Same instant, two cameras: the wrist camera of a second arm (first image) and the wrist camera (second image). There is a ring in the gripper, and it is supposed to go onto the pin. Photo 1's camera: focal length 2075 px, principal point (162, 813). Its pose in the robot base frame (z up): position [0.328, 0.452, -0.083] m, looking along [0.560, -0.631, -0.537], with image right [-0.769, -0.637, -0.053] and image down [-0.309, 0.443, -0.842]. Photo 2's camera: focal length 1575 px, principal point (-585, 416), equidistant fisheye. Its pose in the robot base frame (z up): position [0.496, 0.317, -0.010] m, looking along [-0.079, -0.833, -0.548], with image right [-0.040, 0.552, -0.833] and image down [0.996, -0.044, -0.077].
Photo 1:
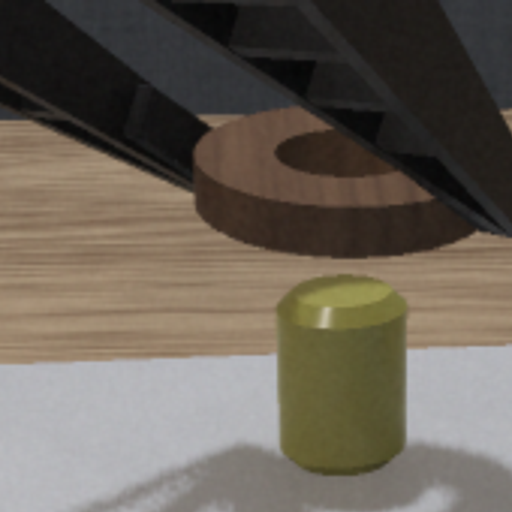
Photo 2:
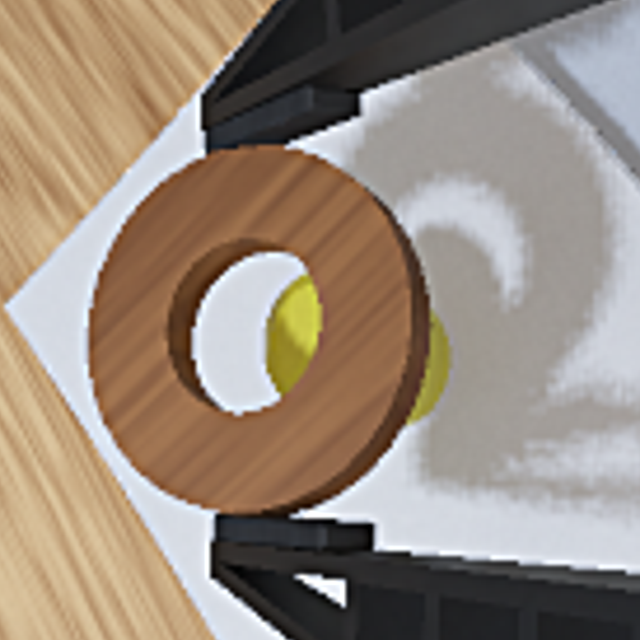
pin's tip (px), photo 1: (341, 290)
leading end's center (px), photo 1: (344, 203)
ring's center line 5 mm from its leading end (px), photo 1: (346, 162)
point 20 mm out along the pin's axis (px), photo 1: (340, 124)
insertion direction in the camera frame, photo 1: [0.05, 0.84, 0.54]
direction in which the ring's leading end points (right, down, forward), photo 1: [0.01, 0.81, 0.59]
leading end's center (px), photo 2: (266, 336)
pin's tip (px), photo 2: (321, 340)
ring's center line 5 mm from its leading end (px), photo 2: (246, 327)
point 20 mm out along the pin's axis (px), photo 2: (238, 315)
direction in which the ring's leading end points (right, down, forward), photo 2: [0.81, 0.15, 0.56]
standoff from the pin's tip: 10.2 mm
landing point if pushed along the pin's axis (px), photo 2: (306, 348)
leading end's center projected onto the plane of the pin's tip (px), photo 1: (344, 285)
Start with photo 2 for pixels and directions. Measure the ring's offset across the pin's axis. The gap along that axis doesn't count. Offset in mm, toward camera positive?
-1.4 mm
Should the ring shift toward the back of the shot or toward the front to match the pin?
Toward the front
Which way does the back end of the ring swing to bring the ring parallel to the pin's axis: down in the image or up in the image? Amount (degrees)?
down, 4°
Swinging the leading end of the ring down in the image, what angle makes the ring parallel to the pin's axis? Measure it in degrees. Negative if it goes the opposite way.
-4
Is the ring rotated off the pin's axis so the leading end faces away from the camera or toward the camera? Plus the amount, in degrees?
0°
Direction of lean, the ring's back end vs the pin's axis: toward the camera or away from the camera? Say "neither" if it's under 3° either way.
neither
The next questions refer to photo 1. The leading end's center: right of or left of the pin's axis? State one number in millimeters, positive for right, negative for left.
0.4
